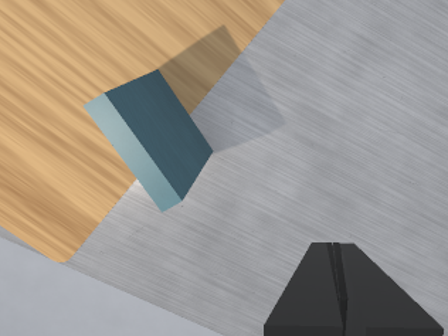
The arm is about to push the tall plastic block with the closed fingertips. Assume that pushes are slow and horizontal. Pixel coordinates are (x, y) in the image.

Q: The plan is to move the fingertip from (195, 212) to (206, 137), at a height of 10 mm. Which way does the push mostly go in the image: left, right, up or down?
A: up

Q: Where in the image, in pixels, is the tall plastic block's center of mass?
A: (159, 132)

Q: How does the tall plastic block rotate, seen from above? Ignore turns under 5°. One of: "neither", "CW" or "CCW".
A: CCW
